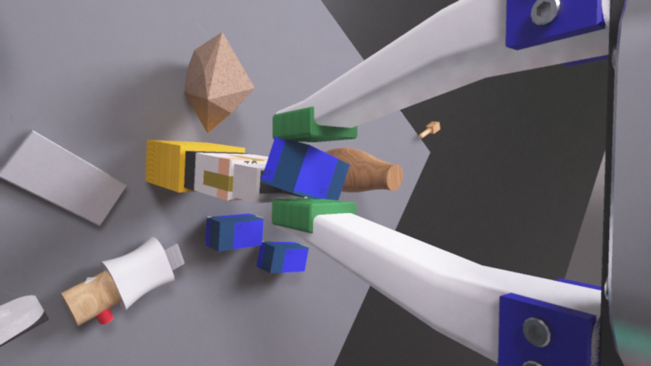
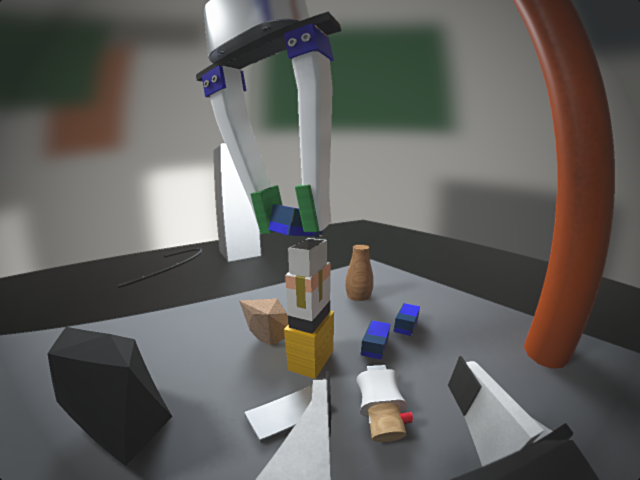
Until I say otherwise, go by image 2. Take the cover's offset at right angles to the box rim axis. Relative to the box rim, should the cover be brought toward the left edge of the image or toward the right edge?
It should be brought toward the right edge.
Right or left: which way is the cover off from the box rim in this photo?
It's off to the left.
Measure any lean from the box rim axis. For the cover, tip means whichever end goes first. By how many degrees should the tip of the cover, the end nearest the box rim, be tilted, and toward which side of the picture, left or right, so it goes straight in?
12° to the right
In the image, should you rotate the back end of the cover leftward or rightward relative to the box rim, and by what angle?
Leftward, 12°
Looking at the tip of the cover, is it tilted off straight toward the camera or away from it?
Toward
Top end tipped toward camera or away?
away
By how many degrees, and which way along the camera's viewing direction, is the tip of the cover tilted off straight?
6° toward the camera
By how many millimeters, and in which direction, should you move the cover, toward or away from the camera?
2 mm toward the camera
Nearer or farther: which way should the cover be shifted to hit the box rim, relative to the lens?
Nearer
